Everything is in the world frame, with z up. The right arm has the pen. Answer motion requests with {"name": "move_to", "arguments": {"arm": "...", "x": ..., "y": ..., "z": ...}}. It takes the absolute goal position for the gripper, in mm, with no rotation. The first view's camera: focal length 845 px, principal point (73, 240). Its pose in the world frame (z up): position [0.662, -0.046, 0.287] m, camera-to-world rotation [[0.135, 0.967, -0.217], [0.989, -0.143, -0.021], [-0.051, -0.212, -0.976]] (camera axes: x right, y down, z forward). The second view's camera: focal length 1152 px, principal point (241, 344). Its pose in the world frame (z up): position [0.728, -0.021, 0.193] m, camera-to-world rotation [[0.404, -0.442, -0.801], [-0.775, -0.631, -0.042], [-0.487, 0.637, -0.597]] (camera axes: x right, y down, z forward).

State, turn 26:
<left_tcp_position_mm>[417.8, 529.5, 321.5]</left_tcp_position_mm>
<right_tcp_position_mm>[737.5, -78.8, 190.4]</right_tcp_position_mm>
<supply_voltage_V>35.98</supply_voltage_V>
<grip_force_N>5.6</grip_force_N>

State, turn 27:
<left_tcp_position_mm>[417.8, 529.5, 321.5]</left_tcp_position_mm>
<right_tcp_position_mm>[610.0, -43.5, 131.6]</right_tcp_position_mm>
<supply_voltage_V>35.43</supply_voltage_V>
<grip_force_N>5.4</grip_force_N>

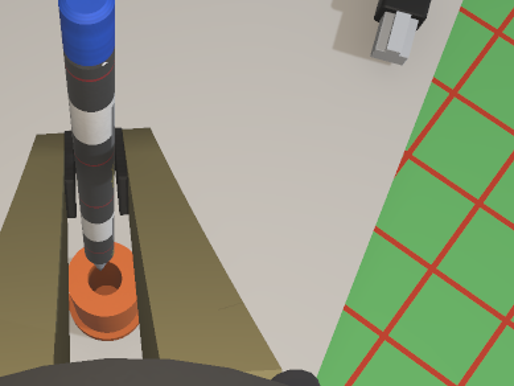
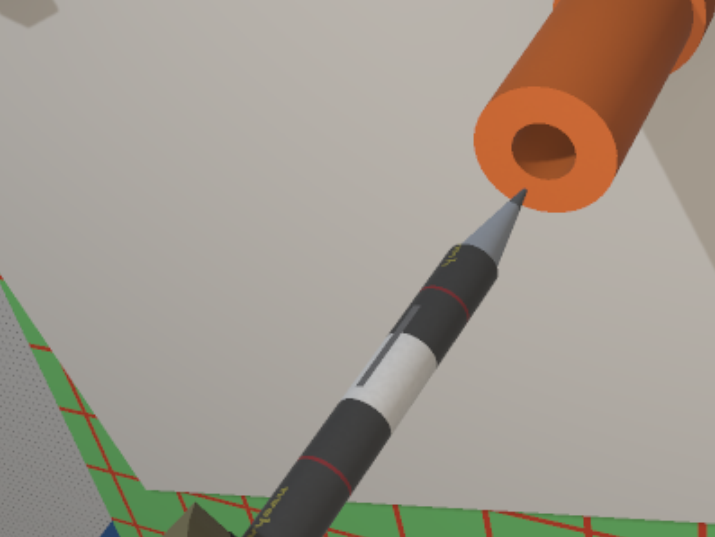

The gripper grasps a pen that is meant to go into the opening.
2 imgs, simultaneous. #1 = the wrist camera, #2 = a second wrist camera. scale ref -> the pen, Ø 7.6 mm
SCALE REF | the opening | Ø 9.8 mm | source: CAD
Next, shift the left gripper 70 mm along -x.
{"name": "move_to", "arguments": {"arm": "left", "x": 347.8, "y": 529.5, "z": 321.5}}
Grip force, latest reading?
5.4 N
